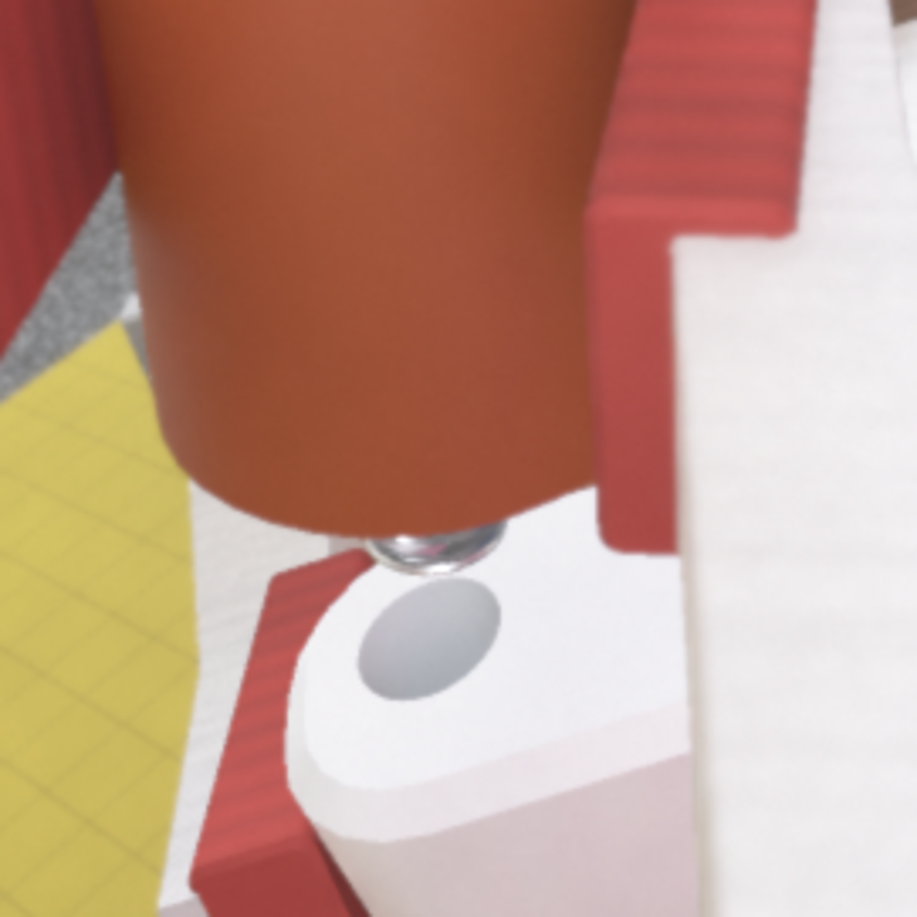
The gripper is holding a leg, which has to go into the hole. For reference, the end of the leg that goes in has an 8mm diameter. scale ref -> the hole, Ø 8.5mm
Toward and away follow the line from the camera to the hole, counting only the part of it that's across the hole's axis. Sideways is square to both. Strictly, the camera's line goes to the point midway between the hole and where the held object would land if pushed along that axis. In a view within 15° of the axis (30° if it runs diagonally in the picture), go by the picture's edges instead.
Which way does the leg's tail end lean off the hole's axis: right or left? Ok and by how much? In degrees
right, 17°

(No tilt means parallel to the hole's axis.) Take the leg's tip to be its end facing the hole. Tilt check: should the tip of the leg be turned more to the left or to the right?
right

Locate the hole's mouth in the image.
(429, 637)

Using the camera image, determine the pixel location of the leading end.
(436, 528)

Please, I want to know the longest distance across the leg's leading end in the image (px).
145 px

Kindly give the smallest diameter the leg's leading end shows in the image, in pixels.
95 px

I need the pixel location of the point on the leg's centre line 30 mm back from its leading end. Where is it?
(394, 43)

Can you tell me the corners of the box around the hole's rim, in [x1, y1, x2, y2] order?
[357, 577, 500, 701]

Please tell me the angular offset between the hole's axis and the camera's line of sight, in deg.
47°

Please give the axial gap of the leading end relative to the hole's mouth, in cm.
0.8 cm

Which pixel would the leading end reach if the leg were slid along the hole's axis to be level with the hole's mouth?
(487, 625)
